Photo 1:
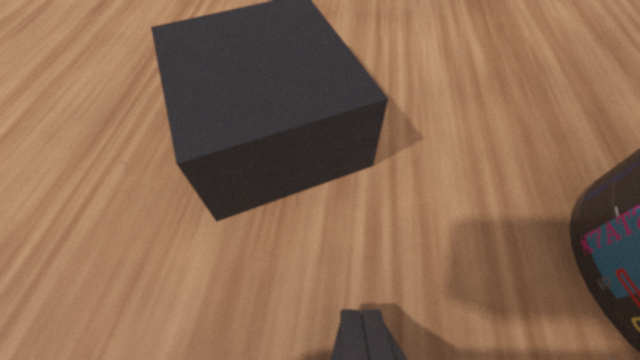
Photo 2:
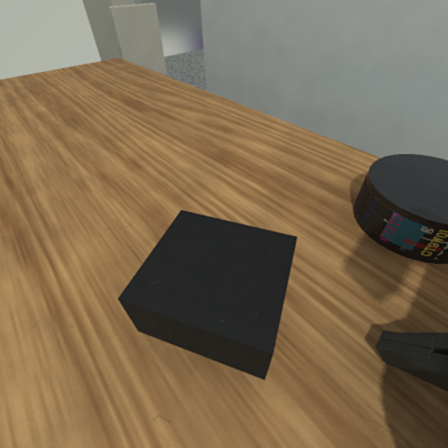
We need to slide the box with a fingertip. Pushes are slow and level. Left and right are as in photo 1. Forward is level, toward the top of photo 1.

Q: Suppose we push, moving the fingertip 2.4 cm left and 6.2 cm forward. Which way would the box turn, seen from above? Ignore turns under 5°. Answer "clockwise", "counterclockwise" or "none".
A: none

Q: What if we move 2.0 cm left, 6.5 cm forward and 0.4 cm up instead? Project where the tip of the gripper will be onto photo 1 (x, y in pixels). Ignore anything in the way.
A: [298, 143]
